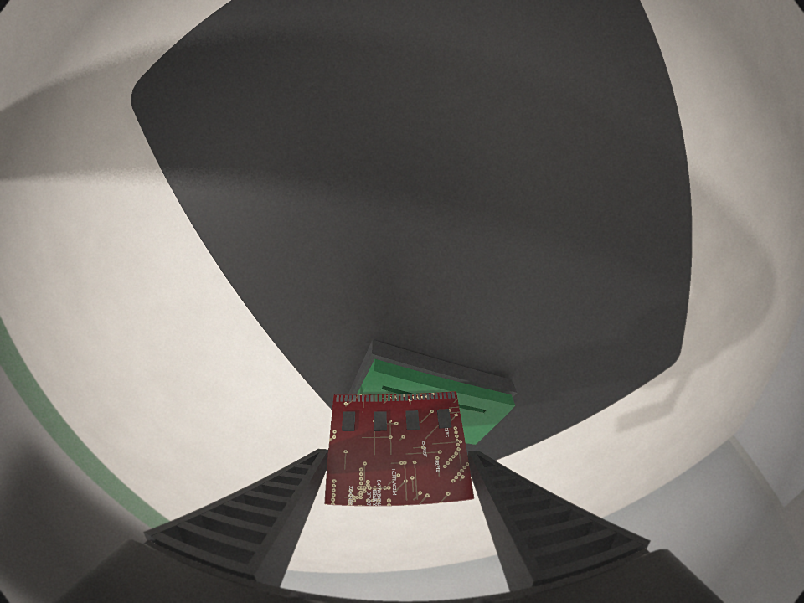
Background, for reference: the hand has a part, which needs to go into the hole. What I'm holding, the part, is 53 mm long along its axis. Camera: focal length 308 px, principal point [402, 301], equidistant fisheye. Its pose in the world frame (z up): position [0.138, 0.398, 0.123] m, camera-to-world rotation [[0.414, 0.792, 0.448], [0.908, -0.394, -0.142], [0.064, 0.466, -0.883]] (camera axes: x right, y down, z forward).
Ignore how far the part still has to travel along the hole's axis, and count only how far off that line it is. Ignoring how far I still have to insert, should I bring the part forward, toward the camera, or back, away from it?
I should bring it back.
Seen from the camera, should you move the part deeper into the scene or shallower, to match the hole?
Deeper
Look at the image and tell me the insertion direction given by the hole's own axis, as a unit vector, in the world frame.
[-0.06, 0.06, -1.00]
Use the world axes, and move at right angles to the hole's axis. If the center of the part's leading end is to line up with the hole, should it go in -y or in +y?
+y
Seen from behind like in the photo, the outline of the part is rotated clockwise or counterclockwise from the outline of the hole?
counterclockwise
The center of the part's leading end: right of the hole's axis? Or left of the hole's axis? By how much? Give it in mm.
20.1 mm left
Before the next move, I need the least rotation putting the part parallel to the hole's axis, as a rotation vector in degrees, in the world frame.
[-2, -7, 0]
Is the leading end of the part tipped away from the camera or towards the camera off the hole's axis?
towards
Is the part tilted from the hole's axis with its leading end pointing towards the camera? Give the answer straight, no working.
yes
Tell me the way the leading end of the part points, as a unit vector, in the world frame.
[-0.18, 0.10, -0.98]
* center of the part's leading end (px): [395, 394]
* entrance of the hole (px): [437, 401]
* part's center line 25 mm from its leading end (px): [397, 443]
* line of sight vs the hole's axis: 52°
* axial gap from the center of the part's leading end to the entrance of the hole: 2.5 mm
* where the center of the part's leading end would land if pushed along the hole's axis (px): [395, 390]
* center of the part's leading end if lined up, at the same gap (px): [438, 405]
